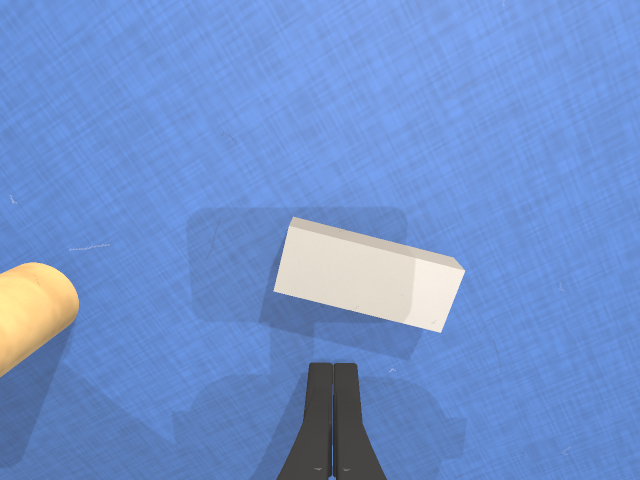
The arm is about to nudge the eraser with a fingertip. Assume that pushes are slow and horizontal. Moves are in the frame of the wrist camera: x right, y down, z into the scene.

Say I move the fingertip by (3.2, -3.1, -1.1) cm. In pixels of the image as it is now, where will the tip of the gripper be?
(435, 300)

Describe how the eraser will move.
It slides, and turns counterclockwise by about 30° (seen from above).
